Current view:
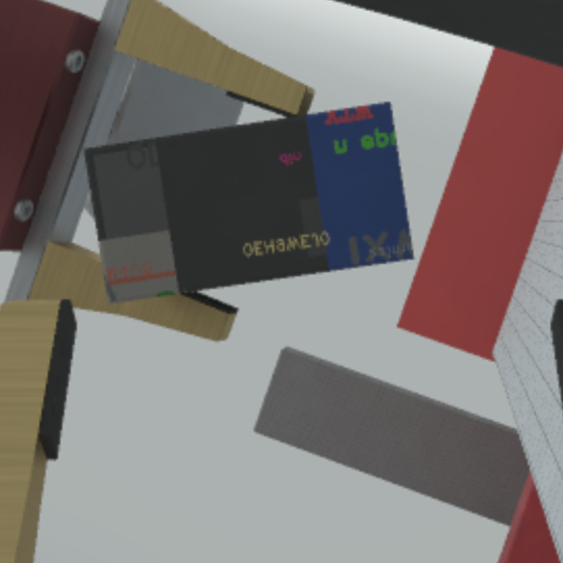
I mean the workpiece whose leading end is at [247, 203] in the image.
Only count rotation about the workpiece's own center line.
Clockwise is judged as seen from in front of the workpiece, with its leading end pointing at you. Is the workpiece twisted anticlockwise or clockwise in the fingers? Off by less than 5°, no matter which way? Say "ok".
anticlockwise

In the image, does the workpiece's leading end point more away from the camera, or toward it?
toward

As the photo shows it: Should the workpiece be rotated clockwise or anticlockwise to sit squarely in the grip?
clockwise

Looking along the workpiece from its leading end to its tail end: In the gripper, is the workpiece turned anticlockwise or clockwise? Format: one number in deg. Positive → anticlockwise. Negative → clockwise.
28
